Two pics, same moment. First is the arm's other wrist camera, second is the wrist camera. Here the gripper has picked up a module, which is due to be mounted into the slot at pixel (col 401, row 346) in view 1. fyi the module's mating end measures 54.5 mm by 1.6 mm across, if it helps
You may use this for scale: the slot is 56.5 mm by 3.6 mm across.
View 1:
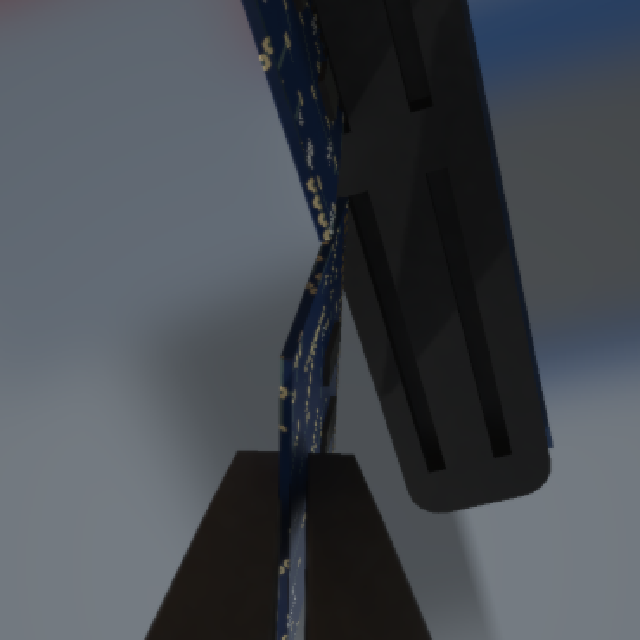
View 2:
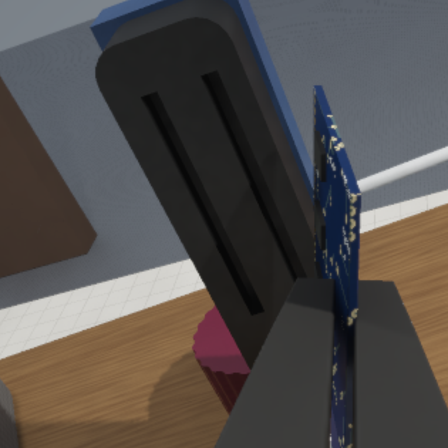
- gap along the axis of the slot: 5.4 mm
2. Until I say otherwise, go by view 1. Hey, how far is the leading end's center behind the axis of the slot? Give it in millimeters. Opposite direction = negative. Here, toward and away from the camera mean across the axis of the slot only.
-1.6
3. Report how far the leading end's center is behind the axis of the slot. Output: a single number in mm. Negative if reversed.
-1.6
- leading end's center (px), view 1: (335, 352)
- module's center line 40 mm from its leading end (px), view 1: (296, 491)
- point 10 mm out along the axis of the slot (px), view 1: (402, 374)
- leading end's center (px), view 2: (317, 213)
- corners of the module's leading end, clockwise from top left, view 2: (313, 88), (321, 88), (321, 316), (314, 316)
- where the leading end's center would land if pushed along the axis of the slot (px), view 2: (317, 201)
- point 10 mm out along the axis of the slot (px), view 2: (261, 219)
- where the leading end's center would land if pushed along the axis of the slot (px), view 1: (336, 337)
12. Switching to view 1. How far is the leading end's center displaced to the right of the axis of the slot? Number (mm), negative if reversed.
-11.6
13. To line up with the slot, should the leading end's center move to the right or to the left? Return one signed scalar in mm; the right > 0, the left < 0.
11.6
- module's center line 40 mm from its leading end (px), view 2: (343, 314)
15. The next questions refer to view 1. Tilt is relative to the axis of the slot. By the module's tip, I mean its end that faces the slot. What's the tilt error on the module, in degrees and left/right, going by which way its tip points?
6° right
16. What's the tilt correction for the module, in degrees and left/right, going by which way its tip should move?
6° left
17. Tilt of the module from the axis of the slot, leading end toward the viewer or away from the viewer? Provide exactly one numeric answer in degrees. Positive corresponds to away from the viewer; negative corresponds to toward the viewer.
-1
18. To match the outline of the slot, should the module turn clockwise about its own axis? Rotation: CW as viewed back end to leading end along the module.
no
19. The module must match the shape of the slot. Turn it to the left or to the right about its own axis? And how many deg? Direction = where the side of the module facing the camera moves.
left, 20°
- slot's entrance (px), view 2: (263, 197)
